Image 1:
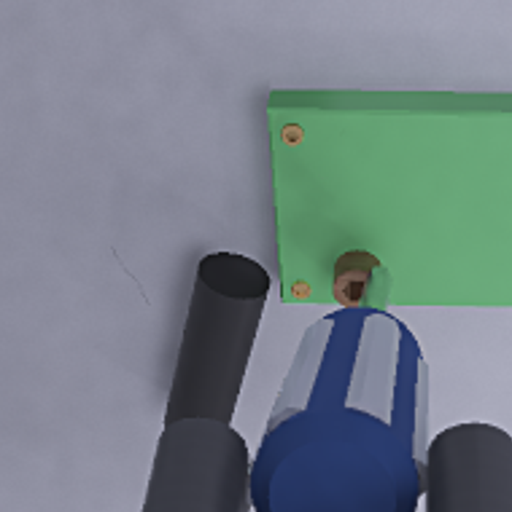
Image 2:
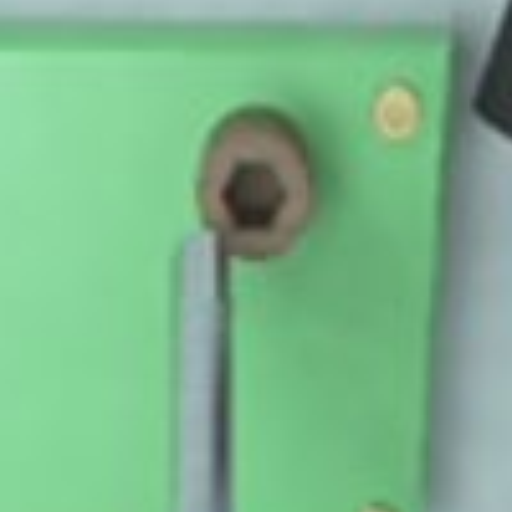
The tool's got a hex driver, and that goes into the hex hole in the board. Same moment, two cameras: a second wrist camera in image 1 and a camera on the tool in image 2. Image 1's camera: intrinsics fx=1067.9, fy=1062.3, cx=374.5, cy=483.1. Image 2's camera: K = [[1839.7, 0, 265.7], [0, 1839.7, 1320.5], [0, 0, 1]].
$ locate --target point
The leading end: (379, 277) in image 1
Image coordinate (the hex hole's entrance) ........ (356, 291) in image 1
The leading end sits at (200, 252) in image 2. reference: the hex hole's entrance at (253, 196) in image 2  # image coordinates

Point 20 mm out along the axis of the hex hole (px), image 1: (354, 342)
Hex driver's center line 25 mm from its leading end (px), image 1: (374, 303)
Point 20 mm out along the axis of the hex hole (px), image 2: (248, 260)
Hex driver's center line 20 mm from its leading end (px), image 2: (200, 397)
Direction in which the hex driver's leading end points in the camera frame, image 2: [-0.01, -0.94, 0.35]
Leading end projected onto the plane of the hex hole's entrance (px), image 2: (200, 249)
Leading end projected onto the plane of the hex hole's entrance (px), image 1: (379, 274)
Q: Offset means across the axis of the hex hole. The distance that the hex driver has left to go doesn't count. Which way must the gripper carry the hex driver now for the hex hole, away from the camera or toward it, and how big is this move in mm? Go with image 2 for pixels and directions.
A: Toward the camera, 5.7 mm.
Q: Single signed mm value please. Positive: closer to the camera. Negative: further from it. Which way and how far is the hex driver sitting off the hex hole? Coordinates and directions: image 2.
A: -5.7
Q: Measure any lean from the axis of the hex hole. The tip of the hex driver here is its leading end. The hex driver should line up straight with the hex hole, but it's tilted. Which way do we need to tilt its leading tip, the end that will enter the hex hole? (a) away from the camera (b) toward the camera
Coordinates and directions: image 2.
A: a
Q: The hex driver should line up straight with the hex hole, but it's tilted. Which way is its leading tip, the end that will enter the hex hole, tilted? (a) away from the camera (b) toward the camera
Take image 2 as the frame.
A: b
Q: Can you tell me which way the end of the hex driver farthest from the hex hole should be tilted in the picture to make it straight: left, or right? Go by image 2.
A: Left
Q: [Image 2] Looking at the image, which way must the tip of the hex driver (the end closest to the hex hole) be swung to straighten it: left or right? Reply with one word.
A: right
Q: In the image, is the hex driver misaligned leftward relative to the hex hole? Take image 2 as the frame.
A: Yes
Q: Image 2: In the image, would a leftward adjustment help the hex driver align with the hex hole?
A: No
